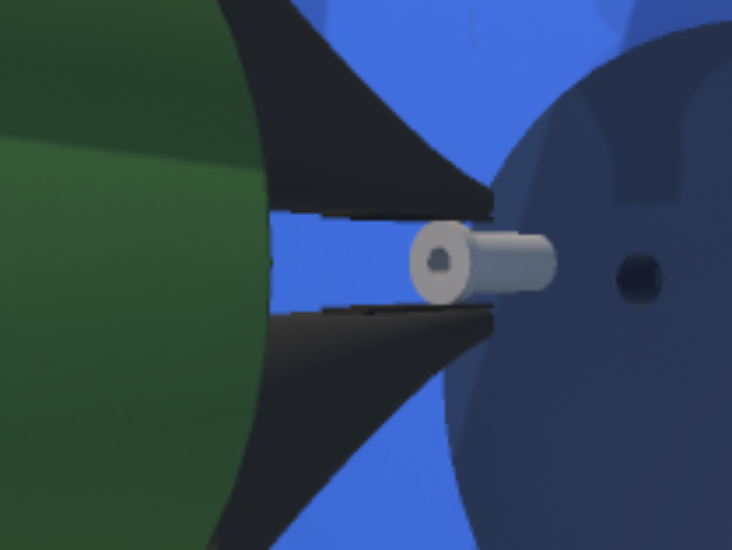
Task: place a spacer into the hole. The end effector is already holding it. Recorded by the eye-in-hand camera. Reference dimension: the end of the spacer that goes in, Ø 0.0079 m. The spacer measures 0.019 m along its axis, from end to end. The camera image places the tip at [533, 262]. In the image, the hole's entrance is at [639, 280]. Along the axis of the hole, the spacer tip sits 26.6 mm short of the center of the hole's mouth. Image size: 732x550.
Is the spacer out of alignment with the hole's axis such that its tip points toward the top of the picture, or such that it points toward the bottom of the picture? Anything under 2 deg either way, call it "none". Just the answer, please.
none

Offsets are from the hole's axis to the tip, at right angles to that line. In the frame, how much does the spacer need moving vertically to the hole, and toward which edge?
3 mm, toward the bottom edge

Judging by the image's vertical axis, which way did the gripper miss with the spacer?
Up

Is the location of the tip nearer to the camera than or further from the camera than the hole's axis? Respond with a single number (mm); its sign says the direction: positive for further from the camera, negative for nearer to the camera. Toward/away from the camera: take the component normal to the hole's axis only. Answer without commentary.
0

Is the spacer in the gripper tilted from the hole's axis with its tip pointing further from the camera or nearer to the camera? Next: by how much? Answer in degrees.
0 deg
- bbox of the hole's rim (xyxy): [617, 252, 662, 307]
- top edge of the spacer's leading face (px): [533, 234]
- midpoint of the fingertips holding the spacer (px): [471, 262]
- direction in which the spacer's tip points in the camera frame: [0.61, 0.00, 0.79]
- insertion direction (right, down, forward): [0.61, 0.00, 0.79]
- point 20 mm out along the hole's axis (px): [561, 281]
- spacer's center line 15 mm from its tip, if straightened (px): [459, 262]
